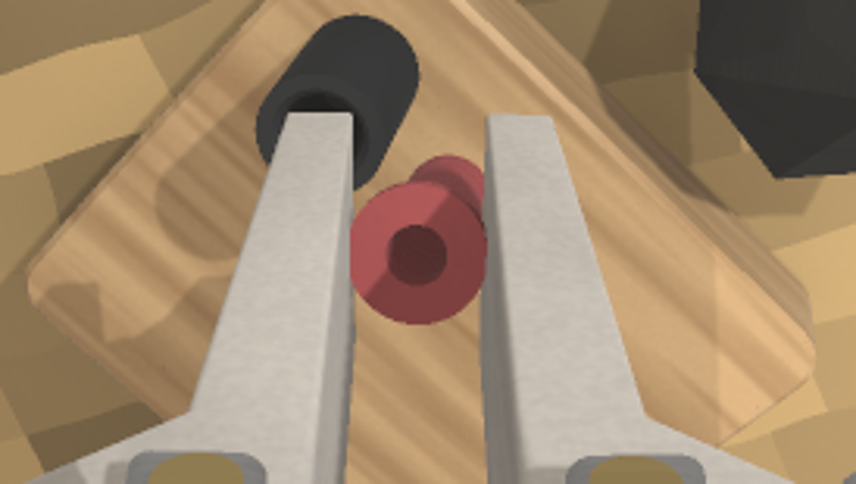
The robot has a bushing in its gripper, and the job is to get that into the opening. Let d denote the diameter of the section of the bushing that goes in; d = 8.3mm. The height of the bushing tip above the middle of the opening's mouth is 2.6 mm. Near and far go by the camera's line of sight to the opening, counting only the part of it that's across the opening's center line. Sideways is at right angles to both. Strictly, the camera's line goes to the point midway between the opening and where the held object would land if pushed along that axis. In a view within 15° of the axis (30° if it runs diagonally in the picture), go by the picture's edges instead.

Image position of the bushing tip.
[448, 197]

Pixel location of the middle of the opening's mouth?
[319, 136]

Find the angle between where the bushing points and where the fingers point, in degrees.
17

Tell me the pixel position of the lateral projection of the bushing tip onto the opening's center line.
[313, 147]

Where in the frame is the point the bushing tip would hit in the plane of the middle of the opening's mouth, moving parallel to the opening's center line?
[453, 186]

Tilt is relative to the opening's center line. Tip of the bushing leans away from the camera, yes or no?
Yes

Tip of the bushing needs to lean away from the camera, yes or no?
No
